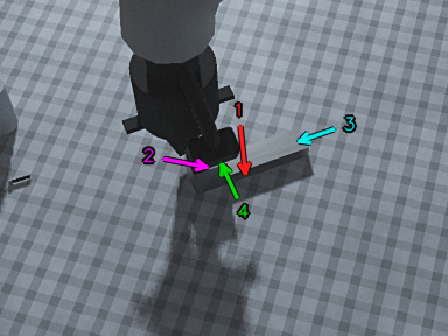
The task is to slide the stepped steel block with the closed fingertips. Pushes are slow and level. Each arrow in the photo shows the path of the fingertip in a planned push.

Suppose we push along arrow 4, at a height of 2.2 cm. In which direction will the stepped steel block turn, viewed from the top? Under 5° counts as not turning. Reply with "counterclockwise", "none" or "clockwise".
clockwise

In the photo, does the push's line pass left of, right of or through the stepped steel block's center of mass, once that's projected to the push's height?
Left of it

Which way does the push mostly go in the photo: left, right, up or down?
up

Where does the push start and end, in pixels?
From (236, 197) to (221, 164)
